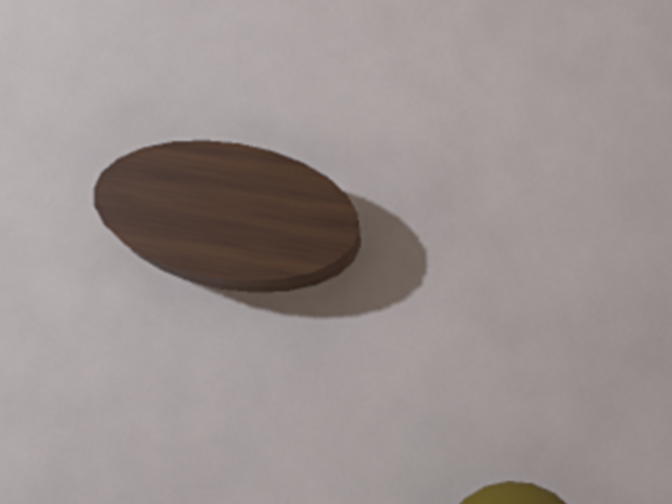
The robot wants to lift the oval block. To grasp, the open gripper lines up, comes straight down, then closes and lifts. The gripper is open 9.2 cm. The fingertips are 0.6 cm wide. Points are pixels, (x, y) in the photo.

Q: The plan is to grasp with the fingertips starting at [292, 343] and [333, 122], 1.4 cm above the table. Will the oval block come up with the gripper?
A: Yes.
